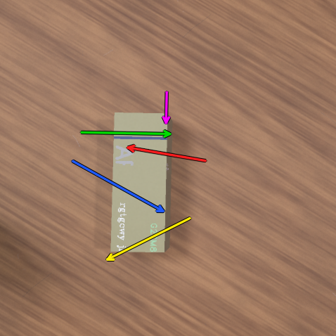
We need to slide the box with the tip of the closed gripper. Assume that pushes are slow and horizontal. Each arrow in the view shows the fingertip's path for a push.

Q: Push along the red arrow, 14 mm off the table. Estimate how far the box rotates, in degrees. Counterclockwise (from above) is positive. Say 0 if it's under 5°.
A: 42
